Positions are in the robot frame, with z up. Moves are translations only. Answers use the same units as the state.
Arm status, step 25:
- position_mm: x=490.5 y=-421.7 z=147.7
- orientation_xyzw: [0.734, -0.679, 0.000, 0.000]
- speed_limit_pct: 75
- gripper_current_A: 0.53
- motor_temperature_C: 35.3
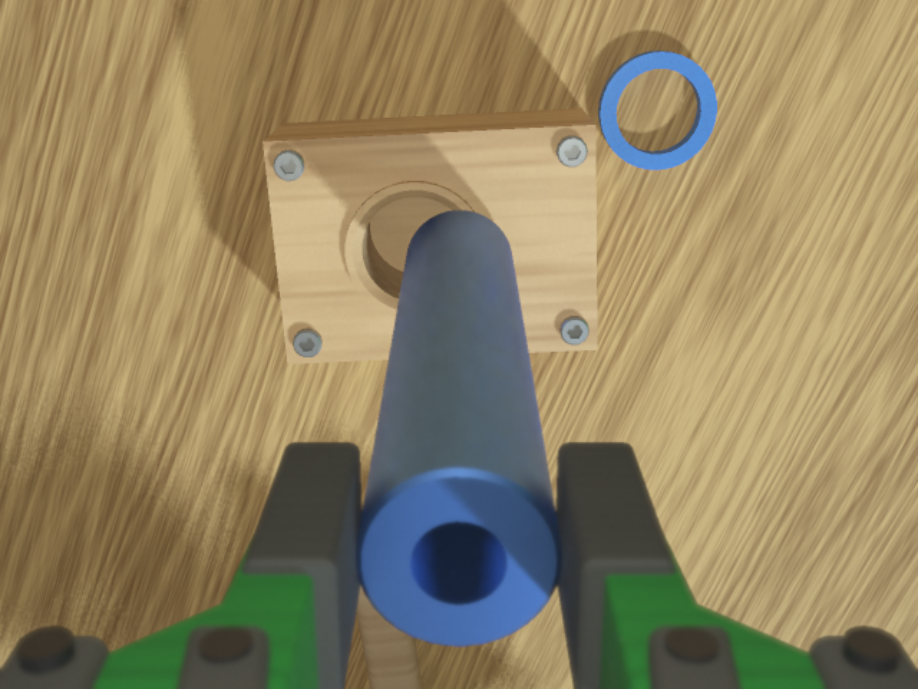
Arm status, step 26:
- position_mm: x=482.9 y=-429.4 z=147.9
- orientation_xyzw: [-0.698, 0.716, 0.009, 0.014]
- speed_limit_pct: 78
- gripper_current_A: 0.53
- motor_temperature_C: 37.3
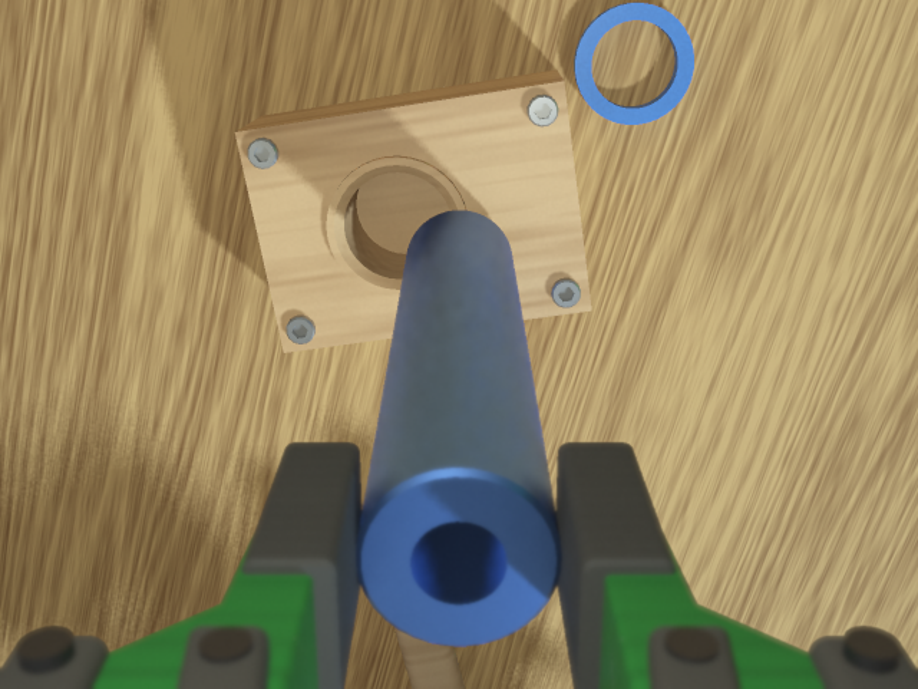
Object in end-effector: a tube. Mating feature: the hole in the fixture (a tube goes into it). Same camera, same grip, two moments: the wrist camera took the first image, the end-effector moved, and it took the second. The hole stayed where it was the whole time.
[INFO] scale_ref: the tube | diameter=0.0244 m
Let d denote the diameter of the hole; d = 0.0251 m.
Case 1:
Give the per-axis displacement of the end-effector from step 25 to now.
x=-7.6 y=-7.7 z=0.2
